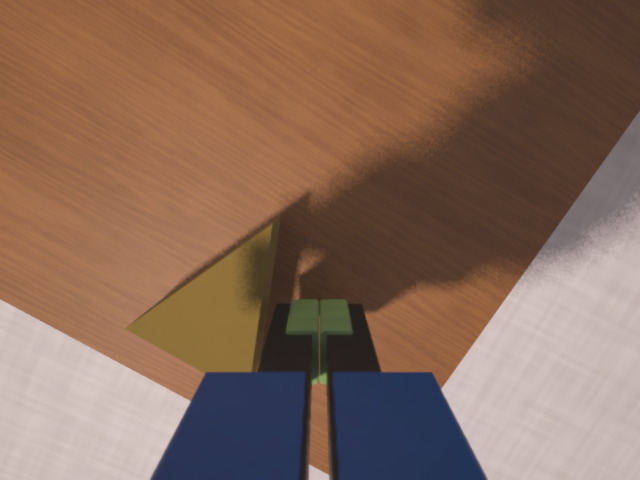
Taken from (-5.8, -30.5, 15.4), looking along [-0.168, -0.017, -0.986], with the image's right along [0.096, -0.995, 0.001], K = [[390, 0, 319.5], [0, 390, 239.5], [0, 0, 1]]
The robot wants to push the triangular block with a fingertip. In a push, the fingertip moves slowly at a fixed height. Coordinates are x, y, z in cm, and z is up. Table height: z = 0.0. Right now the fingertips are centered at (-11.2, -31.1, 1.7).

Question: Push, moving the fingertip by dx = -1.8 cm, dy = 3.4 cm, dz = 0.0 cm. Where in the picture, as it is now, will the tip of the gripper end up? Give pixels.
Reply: (224, 359)

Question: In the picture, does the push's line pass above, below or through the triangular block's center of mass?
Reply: Below it

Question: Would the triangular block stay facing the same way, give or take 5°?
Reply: No

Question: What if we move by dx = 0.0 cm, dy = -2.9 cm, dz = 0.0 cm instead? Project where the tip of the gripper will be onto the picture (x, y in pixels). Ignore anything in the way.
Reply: (396, 329)
